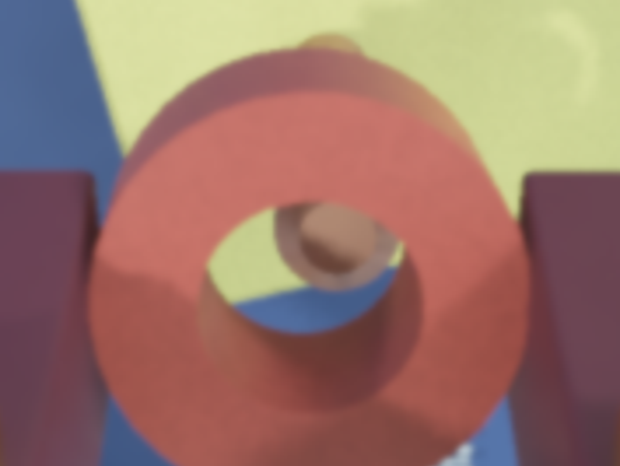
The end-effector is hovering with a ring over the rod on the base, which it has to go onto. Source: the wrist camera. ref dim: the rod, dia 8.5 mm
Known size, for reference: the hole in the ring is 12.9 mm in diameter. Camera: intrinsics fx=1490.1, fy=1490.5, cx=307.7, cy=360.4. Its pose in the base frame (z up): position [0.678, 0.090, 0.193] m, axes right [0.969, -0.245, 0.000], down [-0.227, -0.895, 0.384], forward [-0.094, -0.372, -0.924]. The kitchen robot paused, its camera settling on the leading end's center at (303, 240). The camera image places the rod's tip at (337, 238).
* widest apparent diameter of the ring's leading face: 387 px
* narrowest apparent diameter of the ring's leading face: 367 px
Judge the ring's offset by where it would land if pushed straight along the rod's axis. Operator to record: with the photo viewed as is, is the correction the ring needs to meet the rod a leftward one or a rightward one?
Rightward
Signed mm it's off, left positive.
2 mm
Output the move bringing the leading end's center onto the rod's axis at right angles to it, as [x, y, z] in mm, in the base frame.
[2.1, -0.6, 0.0]
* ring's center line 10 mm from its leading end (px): (309, 293)
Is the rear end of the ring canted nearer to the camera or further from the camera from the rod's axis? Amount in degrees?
0°
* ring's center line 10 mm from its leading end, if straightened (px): (303, 292)
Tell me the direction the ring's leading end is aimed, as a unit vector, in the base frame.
[-0.03, 0.01, -1.00]
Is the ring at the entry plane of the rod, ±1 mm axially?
yes
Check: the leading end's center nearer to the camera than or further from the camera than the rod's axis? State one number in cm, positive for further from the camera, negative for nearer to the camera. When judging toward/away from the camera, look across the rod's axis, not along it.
0.0
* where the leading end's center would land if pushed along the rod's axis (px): (303, 237)
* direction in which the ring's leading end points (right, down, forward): [-0.04, -0.39, 0.92]
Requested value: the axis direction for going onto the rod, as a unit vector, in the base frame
[0.00, 0.00, -1.00]
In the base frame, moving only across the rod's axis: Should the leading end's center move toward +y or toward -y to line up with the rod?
-y
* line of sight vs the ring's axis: 18°
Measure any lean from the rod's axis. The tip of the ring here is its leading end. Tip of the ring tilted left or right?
Left
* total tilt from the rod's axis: 2°
